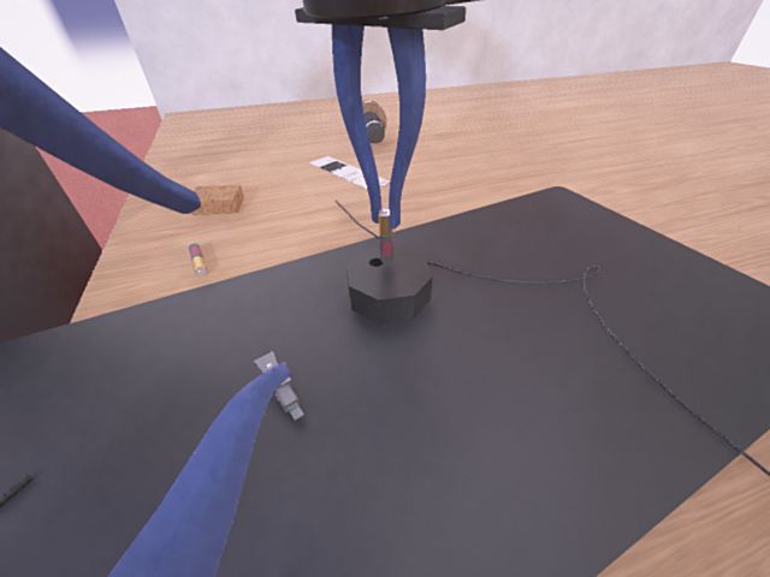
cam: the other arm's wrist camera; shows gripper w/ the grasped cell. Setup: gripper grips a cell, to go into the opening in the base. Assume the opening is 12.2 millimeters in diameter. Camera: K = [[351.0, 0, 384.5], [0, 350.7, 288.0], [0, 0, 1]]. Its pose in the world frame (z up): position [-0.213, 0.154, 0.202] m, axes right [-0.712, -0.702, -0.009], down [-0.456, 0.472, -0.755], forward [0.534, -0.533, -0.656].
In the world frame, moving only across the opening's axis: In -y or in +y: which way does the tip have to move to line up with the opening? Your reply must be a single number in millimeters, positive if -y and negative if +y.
-4.2

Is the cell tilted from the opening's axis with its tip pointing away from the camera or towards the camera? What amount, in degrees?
away, 2°

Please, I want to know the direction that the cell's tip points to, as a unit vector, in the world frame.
[0.01, -0.05, -1.00]

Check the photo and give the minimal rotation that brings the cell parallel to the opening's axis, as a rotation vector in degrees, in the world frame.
[3, 0, 0]

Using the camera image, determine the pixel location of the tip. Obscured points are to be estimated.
(387, 259)

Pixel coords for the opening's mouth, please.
(376, 262)

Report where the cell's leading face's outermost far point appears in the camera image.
(387, 255)

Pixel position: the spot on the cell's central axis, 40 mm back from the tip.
(385, 217)

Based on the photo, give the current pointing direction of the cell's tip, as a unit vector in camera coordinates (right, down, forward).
[0.04, 0.73, 0.68]

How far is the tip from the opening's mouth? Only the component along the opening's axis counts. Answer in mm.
5.4 mm

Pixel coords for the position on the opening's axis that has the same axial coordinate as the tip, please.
(376, 257)

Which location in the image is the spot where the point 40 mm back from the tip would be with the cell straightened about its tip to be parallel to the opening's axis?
(386, 215)

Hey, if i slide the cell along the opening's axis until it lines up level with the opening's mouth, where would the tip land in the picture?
(387, 264)
